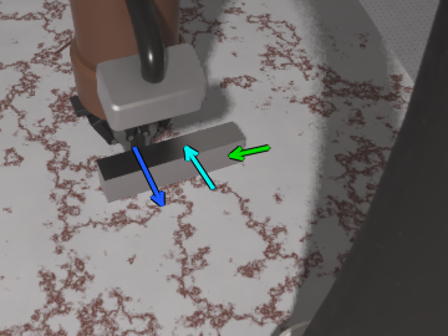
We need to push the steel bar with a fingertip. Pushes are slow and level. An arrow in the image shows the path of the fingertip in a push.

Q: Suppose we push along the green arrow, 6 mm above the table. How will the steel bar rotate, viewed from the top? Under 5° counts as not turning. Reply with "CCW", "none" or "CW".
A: none
